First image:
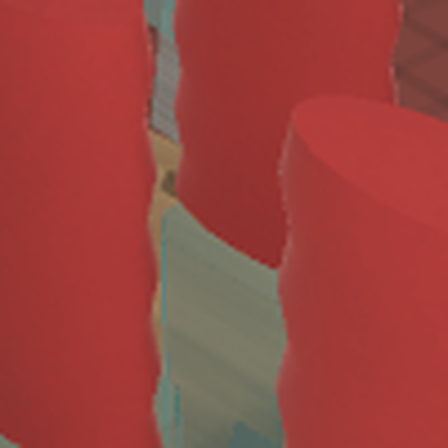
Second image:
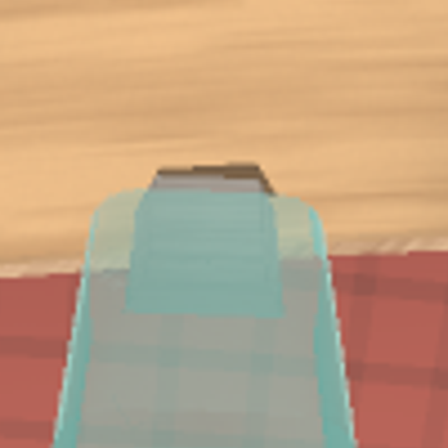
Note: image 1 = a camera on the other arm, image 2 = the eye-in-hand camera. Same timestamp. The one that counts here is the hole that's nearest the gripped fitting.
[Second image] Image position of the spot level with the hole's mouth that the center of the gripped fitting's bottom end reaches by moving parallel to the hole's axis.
(206, 165)
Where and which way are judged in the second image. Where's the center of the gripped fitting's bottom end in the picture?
(206, 192)
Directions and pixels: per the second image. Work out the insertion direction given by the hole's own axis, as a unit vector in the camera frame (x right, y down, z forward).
[0.01, -0.51, 0.86]
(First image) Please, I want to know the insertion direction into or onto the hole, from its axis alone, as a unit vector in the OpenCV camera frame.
[-0.04, 0.89, 0.46]
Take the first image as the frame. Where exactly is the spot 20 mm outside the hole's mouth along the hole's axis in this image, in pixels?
(197, 44)
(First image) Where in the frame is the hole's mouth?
(198, 198)
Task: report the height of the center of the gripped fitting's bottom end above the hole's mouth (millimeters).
8.8 mm
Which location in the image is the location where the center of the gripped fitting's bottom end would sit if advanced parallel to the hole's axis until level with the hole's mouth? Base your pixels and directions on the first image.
(188, 206)
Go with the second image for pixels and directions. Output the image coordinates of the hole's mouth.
(208, 183)
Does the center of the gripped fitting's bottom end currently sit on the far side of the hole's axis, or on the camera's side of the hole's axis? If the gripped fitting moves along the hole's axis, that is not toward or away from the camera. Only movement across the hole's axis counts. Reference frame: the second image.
camera's side
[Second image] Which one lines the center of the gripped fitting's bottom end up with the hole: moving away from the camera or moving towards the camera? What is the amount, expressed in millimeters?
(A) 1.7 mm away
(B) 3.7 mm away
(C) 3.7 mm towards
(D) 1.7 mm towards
A
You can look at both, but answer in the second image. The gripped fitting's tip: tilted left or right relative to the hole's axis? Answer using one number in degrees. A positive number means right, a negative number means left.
0
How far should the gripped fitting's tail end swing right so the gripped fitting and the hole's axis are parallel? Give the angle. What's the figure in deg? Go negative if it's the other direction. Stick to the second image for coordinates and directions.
0
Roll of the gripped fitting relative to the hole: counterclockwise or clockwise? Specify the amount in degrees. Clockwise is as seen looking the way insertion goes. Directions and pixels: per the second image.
clockwise, 6°
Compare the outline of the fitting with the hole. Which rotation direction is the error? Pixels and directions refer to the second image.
Clockwise
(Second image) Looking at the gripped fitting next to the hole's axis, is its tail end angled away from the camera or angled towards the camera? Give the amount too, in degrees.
away, 8°
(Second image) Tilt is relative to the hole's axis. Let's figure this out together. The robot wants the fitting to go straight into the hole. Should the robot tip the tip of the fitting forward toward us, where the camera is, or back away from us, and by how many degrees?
Back away from us, 8 degrees.
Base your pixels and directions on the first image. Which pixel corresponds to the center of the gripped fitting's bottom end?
(187, 139)
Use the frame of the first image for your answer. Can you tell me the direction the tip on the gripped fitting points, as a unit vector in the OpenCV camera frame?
[-0.14, 0.92, 0.36]
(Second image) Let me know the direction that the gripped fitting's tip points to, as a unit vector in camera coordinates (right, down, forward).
[0.01, -0.62, 0.78]
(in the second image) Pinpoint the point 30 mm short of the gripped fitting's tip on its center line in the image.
(203, 380)
